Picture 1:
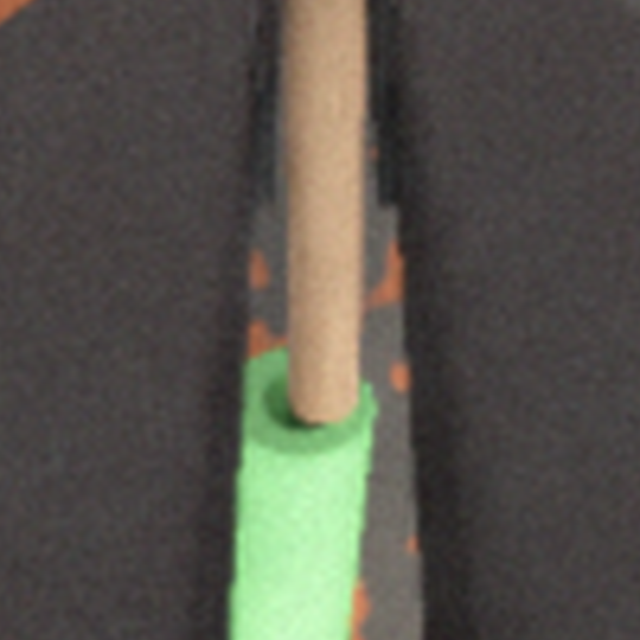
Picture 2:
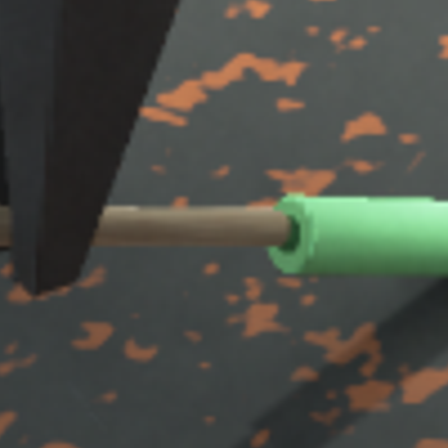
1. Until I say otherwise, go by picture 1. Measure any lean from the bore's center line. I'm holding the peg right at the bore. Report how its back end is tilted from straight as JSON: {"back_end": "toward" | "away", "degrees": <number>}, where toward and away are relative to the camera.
{"back_end": "toward", "degrees": 2}
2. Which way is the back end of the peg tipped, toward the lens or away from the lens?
Toward the lens
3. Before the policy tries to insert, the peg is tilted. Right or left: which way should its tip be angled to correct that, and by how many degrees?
Left, 4 degrees
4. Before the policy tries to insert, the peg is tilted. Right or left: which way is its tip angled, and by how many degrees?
Right, 4 degrees
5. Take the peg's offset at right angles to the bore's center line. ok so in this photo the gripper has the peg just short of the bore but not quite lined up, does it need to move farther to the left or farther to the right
farther to the left
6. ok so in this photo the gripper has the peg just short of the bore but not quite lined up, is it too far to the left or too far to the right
too far to the right
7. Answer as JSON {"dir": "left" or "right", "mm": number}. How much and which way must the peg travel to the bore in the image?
{"dir": "left", "mm": 1.6}
